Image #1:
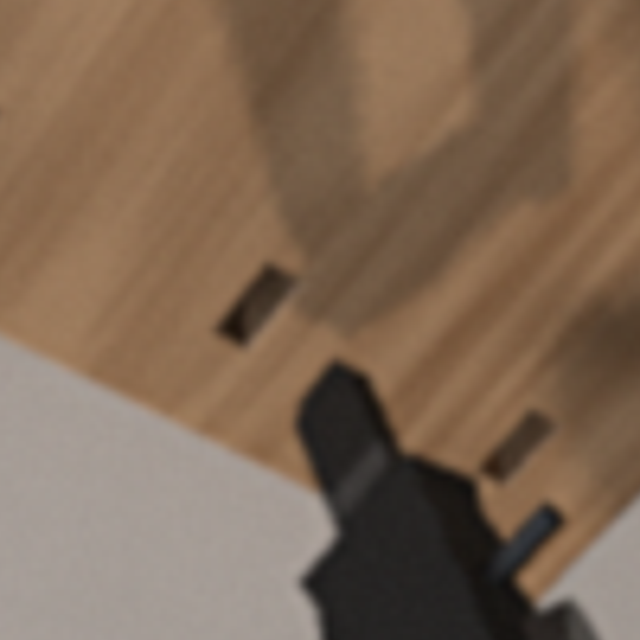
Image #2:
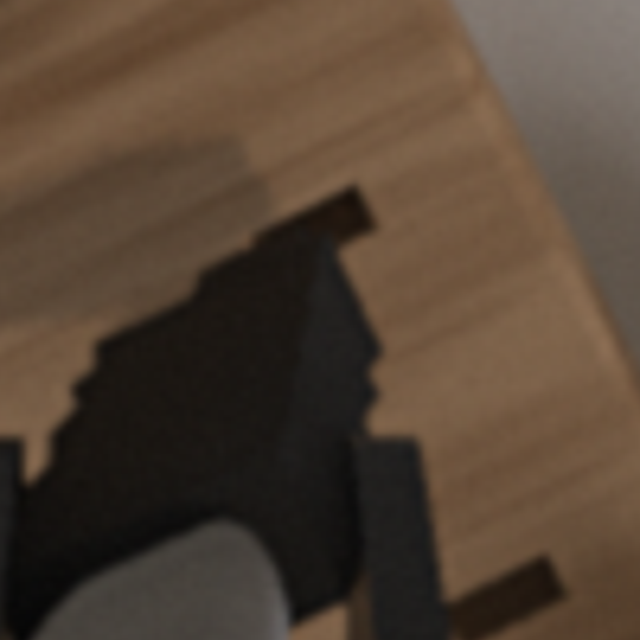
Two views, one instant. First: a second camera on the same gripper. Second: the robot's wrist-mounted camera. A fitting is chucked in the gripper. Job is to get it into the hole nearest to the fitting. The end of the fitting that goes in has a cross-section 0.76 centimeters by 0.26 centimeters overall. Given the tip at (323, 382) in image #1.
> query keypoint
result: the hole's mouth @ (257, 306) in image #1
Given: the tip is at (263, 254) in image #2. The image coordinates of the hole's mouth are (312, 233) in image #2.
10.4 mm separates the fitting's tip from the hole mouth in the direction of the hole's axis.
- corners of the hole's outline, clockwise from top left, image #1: (268, 262), (302, 281), (247, 349), (213, 331)
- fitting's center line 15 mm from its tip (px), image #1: (373, 499)
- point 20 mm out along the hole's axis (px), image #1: (275, 443)
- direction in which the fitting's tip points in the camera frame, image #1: [-0.31, -0.71, 0.63]
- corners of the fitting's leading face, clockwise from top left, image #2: (223, 258), (292, 225), (304, 250), (234, 284)
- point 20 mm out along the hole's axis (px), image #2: (330, 375)
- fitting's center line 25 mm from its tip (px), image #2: (226, 384)
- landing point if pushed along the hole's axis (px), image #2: (258, 188)
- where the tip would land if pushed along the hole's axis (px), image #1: (312, 314)
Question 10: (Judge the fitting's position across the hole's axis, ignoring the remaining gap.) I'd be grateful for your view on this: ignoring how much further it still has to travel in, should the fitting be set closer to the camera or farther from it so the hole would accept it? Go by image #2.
farther
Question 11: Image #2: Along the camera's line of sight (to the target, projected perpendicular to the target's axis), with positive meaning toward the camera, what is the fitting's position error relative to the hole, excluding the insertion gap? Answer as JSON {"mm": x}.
{"mm": 3.6}
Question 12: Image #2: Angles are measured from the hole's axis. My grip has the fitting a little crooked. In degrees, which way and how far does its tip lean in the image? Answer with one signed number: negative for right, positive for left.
-6°
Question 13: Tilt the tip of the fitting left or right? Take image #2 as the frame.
Left
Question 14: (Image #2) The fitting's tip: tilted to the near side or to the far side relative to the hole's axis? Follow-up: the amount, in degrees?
10° to the far side
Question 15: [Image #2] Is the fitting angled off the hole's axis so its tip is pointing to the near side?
no
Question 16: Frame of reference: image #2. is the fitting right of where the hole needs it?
no
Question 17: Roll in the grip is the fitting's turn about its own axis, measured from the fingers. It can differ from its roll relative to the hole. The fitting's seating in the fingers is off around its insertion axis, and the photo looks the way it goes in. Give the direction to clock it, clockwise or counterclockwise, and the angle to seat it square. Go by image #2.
clockwise, 26°
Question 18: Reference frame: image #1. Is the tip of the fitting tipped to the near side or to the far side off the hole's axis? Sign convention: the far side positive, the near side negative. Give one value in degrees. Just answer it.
-6
